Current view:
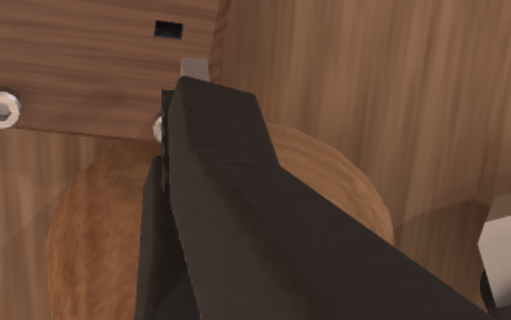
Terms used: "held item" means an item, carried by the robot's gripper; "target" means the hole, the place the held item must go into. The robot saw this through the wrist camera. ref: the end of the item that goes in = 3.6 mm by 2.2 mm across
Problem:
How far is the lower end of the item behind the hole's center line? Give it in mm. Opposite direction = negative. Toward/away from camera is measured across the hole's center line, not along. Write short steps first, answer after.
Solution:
Tip at [193, 64], hole at [168, 30]
Gap along the axis ≈ 9.3 mm
Pushed straight in, it lands at [193, 33]
Its miss has a component of 3.4 px away from the viewer
Scale that way ≈ 5.92 px/mm
Offset = 3.4 / 5.92 = 0.6 mm
Answer: 0.6
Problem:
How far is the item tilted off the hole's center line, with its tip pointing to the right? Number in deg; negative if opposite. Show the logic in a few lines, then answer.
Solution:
Tip at [193, 64]
10 mm back along its center line: [196, 91]
If it were straight, that would be at [194, 102]
The difference has a component of 1.6 px to the right
At about 7.53 px/mm, that's 1.6 / 7.53 = 0.2 mm
Its tail end leans asin(0.2 / 10) = 1° that way, so its tip points to the left
Answer: -1
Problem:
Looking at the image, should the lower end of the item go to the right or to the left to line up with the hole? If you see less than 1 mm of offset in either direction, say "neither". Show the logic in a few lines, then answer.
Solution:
Tip at [193, 64], hole at [168, 30]
Gap along the axis ≈ 9.3 mm
Pushed straight in, it lands at [193, 33]
Its miss has a component of 24.7 px to the right
Scale that way ≈ 6.71 px/mm
Offset = 24.7 / 6.71 = 3.7 mm
Answer: Left
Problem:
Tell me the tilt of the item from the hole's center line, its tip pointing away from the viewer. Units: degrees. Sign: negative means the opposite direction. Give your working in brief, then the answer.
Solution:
Tip at [193, 64]
10 mm back along its center line: [196, 91]
If it were straight, that would be at [194, 102]
The difference has a component of 9.9 px toward the viewer
At about 6.42 px/mm, that's 9.9 / 6.42 = 1.5 mm
Its tail end leans asin(1.5 / 10) = 9° that way, so its tip points away from the viewer
Answer: 9
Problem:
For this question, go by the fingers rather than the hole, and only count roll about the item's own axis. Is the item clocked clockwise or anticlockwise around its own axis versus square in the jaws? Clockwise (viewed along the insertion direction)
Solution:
Anticlockwise
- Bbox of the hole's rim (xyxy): [154, 21, 182, 38]
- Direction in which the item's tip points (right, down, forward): [0.00, -0.33, 0.95]
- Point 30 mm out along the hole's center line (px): [165, 143]
